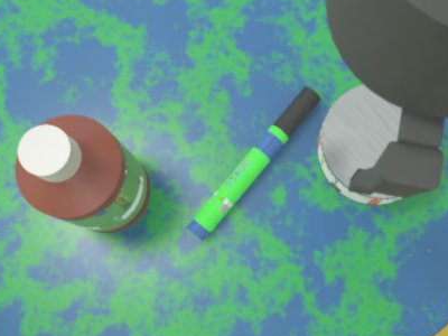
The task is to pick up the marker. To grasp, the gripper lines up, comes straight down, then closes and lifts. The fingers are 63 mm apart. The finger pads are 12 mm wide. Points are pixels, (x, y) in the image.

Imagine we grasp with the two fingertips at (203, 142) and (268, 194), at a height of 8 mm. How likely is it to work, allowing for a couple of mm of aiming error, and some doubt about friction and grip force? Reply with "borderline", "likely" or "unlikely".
borderline
